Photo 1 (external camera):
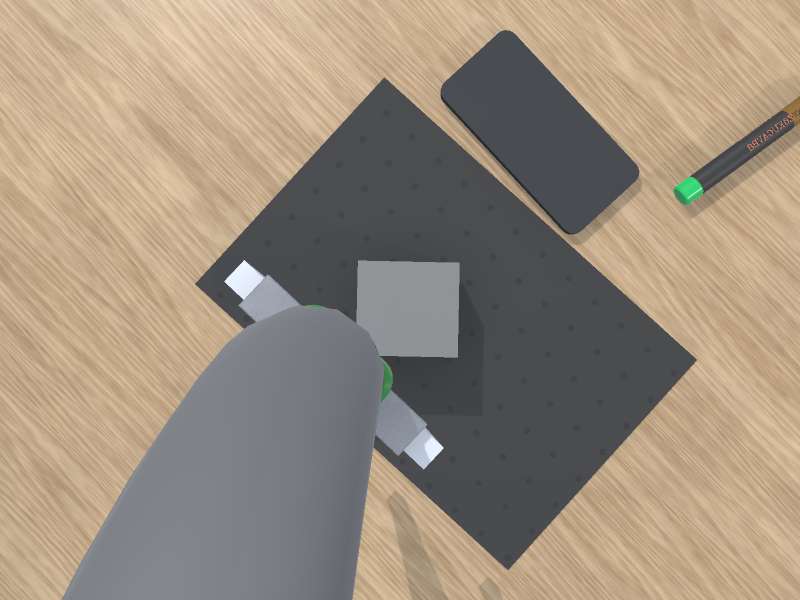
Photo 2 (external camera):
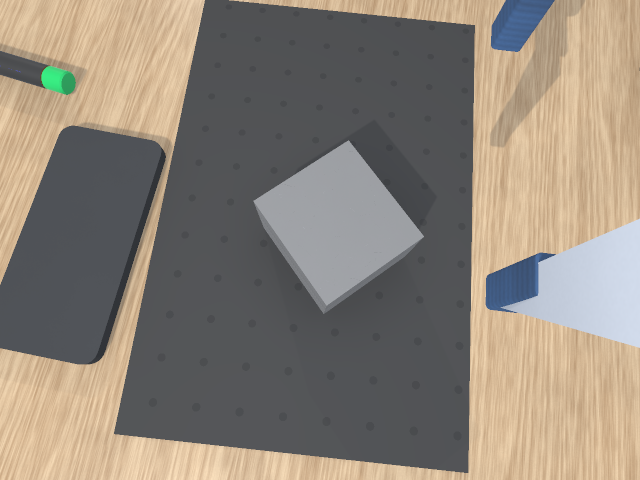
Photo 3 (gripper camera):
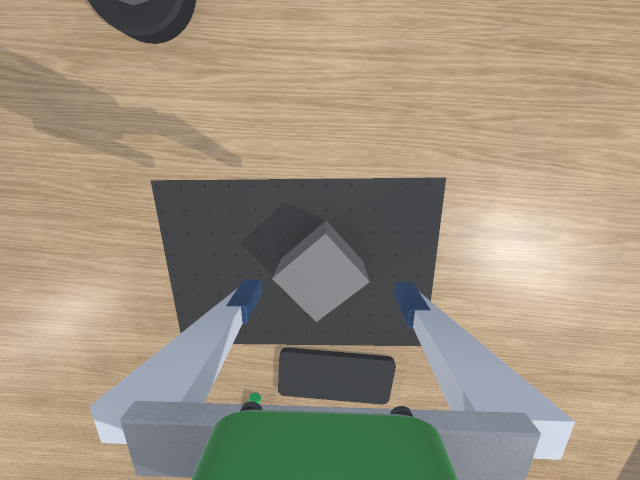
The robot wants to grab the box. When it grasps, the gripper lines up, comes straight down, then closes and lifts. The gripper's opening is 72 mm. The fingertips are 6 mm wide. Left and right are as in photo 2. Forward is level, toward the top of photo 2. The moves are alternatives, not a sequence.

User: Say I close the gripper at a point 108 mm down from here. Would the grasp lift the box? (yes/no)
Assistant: no

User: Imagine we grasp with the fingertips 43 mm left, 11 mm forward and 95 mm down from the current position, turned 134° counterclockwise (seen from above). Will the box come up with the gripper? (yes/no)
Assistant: no

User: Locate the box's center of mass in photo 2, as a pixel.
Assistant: (335, 231)

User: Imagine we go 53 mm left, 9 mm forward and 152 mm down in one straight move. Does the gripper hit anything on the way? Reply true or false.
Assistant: true

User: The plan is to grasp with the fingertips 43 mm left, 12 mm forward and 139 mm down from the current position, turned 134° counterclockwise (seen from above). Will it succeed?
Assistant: Yes.

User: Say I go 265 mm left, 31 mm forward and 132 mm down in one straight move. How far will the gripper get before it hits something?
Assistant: All the way
